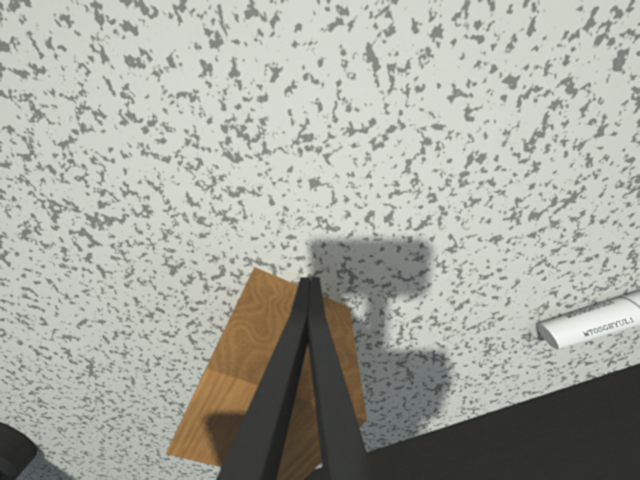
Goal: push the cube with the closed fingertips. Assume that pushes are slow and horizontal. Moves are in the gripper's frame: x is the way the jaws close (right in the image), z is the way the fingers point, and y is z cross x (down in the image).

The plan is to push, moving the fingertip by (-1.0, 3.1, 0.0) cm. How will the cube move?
It slides along with almost no turn.

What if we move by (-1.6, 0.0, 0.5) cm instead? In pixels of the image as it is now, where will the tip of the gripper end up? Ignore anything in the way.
(277, 284)

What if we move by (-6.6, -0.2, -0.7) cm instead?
(156, 296)
